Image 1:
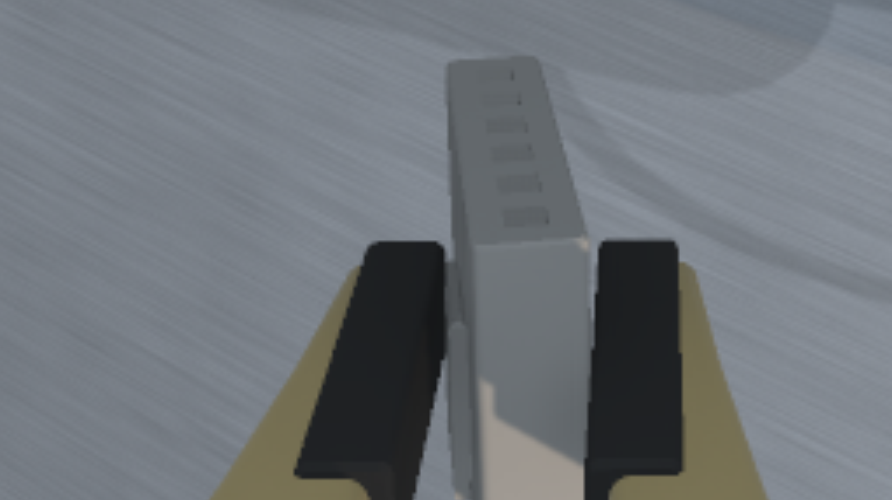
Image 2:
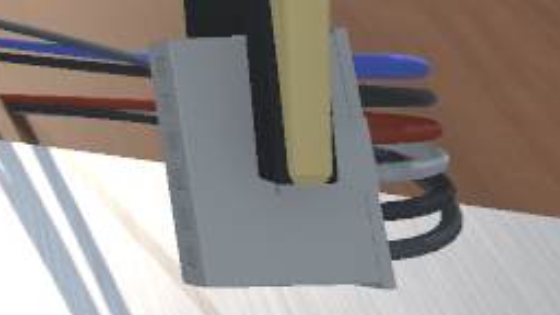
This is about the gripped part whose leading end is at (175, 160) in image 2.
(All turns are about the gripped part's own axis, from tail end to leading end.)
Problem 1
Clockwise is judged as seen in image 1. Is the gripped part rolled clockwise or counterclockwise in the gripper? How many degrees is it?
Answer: Counterclockwise, 9°
